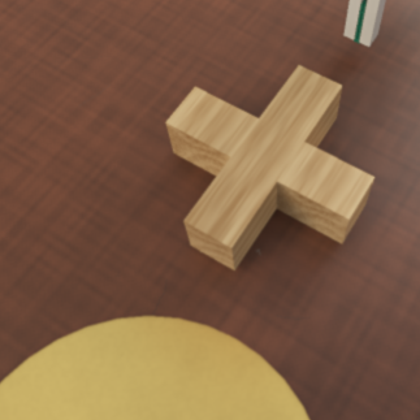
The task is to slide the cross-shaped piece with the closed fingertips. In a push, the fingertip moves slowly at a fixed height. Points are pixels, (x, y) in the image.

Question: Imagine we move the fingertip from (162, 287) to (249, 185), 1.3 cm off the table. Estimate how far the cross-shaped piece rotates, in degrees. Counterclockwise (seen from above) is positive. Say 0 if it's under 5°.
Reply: 0
